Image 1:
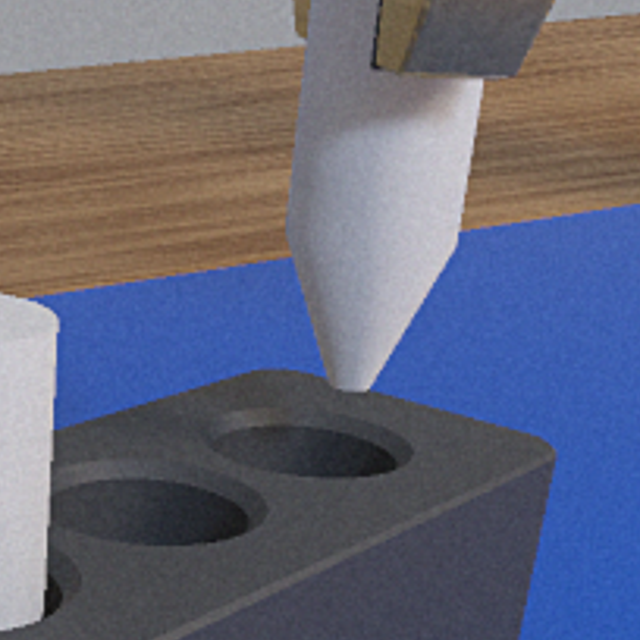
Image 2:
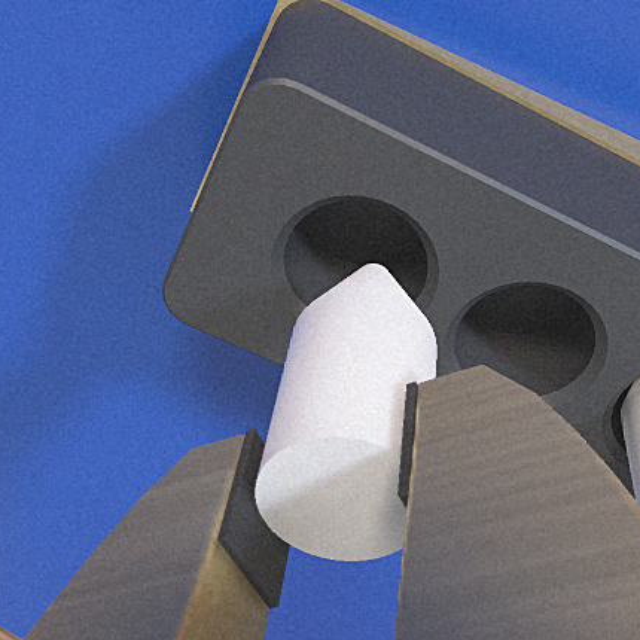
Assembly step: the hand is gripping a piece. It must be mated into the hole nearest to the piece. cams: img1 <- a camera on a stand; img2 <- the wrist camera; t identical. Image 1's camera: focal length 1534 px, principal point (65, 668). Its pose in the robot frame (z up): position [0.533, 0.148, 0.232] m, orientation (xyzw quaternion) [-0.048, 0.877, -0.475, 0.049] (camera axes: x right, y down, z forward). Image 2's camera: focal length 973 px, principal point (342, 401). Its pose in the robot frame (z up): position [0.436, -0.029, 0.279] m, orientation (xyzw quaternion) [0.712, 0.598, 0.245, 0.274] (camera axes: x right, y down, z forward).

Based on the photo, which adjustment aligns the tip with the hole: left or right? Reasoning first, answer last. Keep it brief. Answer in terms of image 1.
Tip at (349, 385), hole at (305, 441)
Gap along the axis ≈ 9.3 mm
Pushed straight in, it lands at (339, 455)
Its miss has a component of 35.4 px right
Scale that way ≈ 7.77 px/mm
Offset = 35.4 / 7.77 = 4.6 mm
Final answer: Left

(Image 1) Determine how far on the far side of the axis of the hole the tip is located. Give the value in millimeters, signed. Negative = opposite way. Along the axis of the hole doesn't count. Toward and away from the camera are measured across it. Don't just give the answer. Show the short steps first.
Image 1: tip at (349, 385), hole at (305, 441)
Image 2: tip at (373, 277), hole at (354, 271)
Let g be the gap along the axis, d the offset away from image 1's camera, and s the offset to the right in image 1
s ≈ 4.6 mm
In image 1 it looks 7.5 mm out along the axis: 0.95 g + 0.31 d = 7.5
In image 2 it looks 3.1 mm across the axis (right is positive): -0.97 d - 0.24 s = 3.1
Solving: g = 9.3 mm, d = -4.3 mm
Final answer: -4.3

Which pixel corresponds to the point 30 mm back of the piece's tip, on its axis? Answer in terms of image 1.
(383, 135)

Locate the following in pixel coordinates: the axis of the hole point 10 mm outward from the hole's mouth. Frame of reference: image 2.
(348, 305)

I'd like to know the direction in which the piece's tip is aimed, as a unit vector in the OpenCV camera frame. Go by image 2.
[0.10, -0.64, 0.76]

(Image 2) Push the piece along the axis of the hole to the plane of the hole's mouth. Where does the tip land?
(378, 246)
